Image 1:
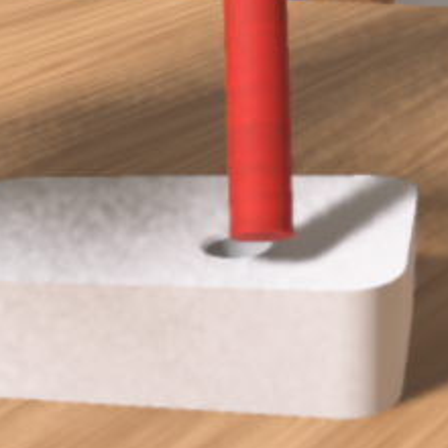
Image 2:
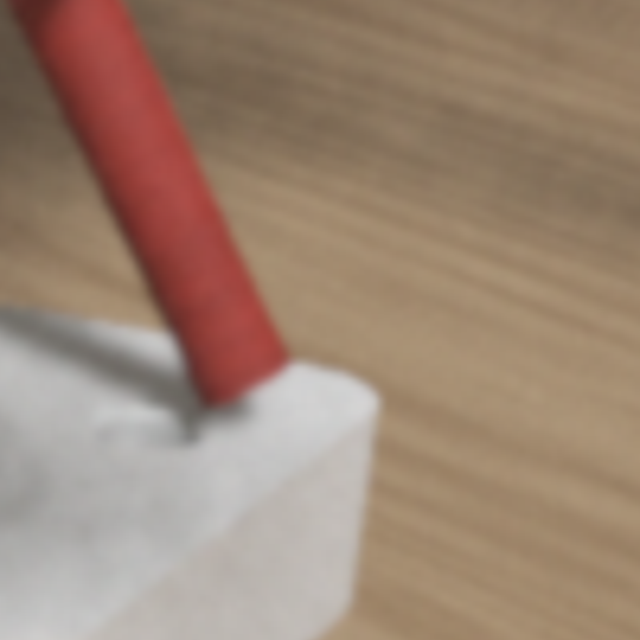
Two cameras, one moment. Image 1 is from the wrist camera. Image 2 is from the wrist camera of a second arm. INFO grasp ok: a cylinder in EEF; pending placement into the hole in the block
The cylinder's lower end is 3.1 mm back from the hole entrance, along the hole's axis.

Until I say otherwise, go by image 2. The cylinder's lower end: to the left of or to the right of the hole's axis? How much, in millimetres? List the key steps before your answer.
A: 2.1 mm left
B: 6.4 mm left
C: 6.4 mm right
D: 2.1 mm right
Lower end at (247, 384), hole at (148, 428)
Gap along the axis ≈ 3.1 mm
Pushed straight in, it lands at (242, 427)
Its miss has a component of 93.5 px to the right
Scale that way ≈ 14.61 px/mm
Offset = 93.5 / 14.61 = 6.4 mm
Answer: C
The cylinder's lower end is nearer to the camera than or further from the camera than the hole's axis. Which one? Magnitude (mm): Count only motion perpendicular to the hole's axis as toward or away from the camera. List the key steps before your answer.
Image 2: lower end at (247, 384), hole at (148, 428)
Image 1: lower end at (261, 236), hole at (235, 244)
Let g be the gap along the axis, d the offset away from image 2's camera, and s the offset to the right in image 2
s ≈ 6.4 mm
In image 2 it looks 3.5 mm out along the axis: 0.94 g + 0.34 d = 3.5
In image 1 it looks 2.8 mm across the axis (right is positive): 0.99 d + 0.14 s = 2.8
Solving: g = 3.0 mm, d = 1.9 mm
Answer: 1.9 mm further
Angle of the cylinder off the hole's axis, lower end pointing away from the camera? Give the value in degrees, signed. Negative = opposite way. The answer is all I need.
-7
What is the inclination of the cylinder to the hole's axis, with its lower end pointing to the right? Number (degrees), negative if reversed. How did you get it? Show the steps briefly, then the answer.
Lower end at (247, 384)
20 mm back along its center line: (121, 120)
If it were straight, that would be at (282, 95)
The difference has a component of 157.9 px to the left
At about 15.1 px/mm, that's 157.9 / 15.1 = 10.5 mm
Its rear end leans asin(10.5 / 20) = 32° that way, so its lower end points to the right
Answer: 32
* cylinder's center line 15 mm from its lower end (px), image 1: (257, 98)
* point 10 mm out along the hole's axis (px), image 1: (230, 158)
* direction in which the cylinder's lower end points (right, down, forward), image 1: [0.02, 1.00, -0.04]
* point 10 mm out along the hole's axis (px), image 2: (163, 287)
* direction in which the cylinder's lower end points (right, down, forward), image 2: [0.46, 0.85, 0.25]
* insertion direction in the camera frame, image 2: [-0.05, 0.88, 0.47]
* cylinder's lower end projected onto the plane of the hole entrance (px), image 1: (262, 263)
